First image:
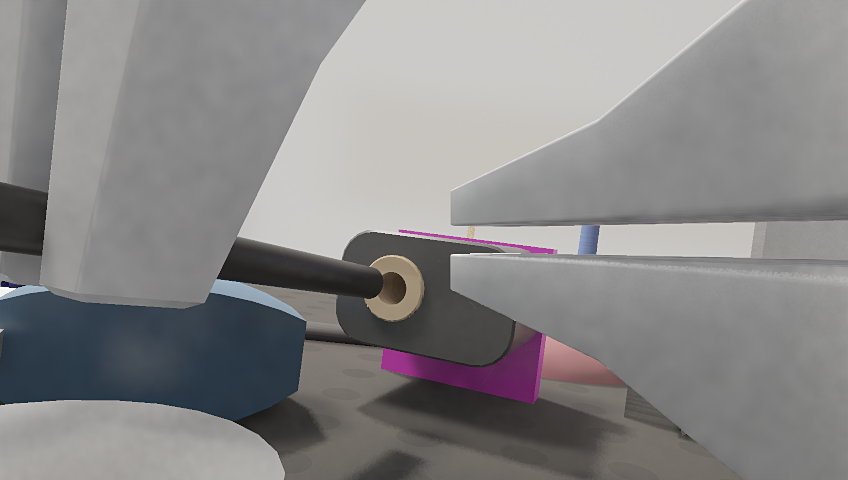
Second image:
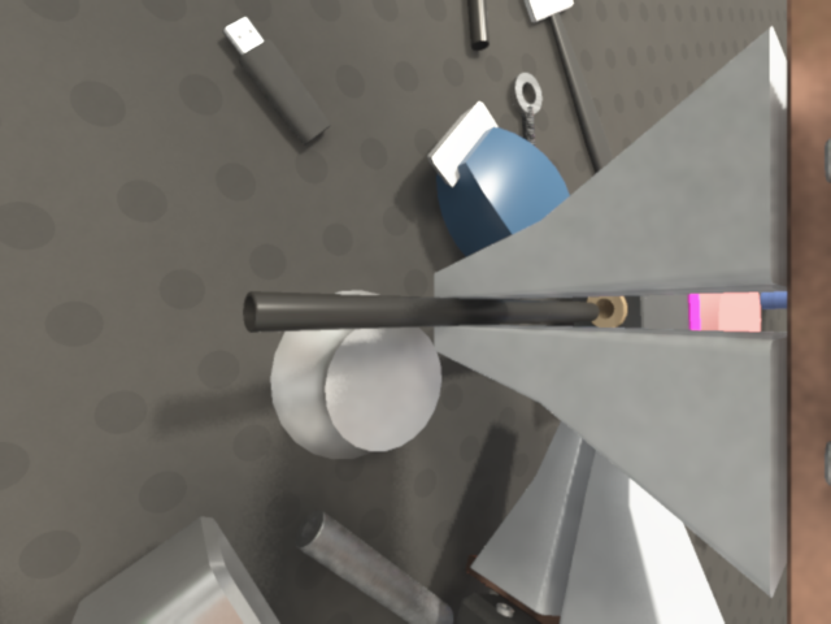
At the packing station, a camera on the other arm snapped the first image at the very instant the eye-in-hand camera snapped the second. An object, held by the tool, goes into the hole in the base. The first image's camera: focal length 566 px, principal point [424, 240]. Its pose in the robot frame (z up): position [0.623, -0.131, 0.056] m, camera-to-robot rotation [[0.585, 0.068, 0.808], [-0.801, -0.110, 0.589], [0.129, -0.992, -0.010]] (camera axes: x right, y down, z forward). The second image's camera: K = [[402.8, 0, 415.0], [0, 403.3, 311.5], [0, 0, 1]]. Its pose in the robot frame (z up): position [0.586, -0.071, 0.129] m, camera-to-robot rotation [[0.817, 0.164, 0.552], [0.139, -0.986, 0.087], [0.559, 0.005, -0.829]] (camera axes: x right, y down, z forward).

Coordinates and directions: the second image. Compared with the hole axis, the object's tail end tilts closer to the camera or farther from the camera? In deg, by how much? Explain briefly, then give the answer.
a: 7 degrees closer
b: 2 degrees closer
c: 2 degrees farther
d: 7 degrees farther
Tip at [589, 311]
50 mm back along its center line: [503, 311]
If it were straight, that would be at [488, 328]
The difference has a component of 15.7 px closer to the camera
At about 2.53 px/mm, that's 15.7 / 2.53 = 6.2 mm
Its tail end leans asin(6.2 / 50) = 7° that way, so its tip points farther from the camera
Final answer: a
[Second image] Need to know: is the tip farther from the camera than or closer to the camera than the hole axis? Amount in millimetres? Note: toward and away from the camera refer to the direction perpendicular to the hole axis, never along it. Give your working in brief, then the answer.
The second image: tip at [589, 311], hole at [604, 308]
The first image: tip at [369, 282], hole at [391, 288]
Let g be the gap along the axis, d the offset away from the second image's camera, and s the offset downward in the second image
s ≈ 0.4 mm
In the second image it looks 4.9 mm out along the axis: 0.52 g + 0.86 d = 4.9
In the first image it looks -1.7 mm across the axis (down is positive): 1.0 d + 0.1 s = -1.7
Solving: g = 12.3 mm, d = -1.7 mm
Final answer: Closer, 1.7 mm
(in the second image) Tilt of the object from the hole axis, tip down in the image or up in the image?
Down
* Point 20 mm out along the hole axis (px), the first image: [350, 292]
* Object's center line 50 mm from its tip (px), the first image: [185, 249]
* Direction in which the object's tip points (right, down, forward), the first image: [0.43, 0.16, 0.89]
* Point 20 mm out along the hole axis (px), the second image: [572, 313]
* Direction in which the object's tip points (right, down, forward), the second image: [0.76, 0.00, 0.65]
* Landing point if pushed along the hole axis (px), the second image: [608, 308]
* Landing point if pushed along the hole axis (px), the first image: [392, 281]
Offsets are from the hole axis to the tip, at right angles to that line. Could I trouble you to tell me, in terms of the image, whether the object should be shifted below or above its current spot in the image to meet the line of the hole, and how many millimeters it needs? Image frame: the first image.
Below, 1.7 mm
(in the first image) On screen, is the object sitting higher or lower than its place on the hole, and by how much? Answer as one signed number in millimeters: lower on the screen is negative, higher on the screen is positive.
+1.7 mm
